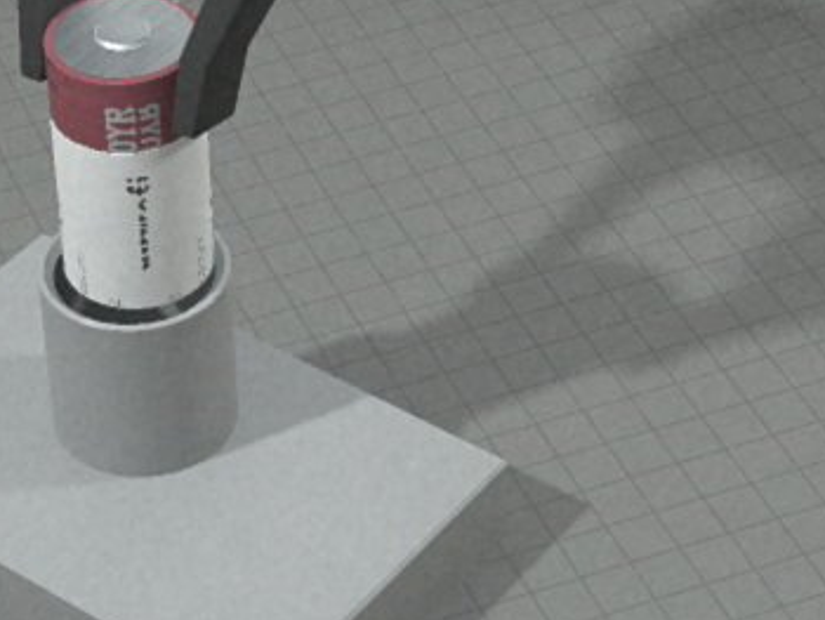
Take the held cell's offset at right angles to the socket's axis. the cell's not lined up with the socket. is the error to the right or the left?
to the right
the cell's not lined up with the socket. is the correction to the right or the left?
to the left
